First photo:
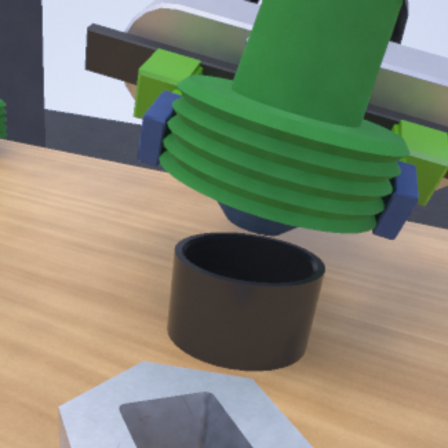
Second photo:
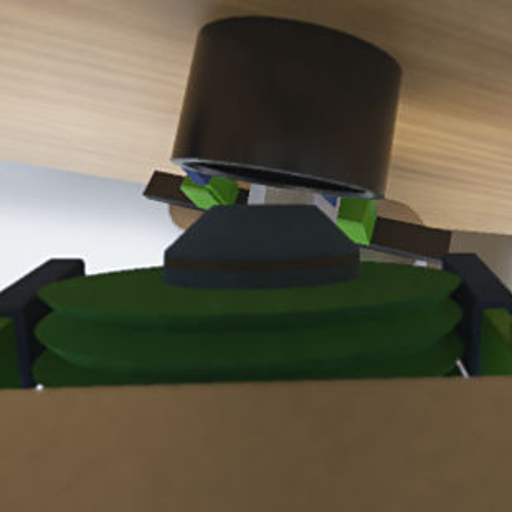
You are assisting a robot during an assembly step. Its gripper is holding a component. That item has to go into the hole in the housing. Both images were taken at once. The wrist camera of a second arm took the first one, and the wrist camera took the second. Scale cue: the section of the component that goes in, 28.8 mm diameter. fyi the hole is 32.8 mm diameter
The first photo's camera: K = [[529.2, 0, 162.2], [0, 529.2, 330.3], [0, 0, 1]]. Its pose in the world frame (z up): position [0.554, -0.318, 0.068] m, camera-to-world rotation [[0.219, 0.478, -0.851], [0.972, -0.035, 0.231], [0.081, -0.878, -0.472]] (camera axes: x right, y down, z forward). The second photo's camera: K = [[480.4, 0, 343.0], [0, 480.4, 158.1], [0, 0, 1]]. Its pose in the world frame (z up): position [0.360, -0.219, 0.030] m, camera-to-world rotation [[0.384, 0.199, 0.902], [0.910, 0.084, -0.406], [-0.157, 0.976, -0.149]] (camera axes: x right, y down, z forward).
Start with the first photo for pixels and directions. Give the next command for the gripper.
Swing the component's rear end 10° left, pivoting on its tip. Shift the component 12 mm to the near side. Then push it straight in.
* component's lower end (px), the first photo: (254, 223)
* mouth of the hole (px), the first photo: (249, 256)
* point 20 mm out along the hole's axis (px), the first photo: (262, 176)
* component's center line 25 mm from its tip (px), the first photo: (286, 129)
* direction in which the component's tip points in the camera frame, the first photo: [-0.24, 0.83, 0.51]
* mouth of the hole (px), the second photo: (280, 181)
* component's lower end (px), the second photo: (265, 205)
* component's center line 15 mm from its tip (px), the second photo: (263, 305)
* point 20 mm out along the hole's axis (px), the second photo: (260, 294)
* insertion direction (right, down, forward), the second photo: [0.16, -0.98, 0.15]
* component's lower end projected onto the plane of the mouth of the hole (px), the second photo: (270, 173)
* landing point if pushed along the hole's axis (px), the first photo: (251, 241)
